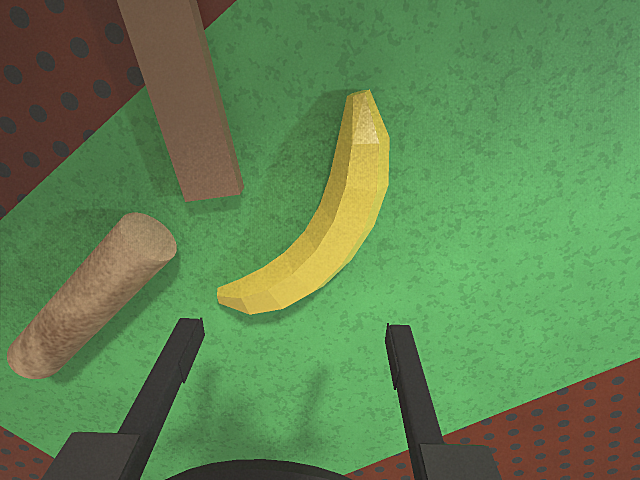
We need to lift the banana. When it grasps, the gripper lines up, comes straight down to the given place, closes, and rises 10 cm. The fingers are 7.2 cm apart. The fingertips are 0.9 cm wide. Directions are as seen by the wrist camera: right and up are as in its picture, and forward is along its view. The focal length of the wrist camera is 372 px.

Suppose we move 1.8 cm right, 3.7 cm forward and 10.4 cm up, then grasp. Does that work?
No
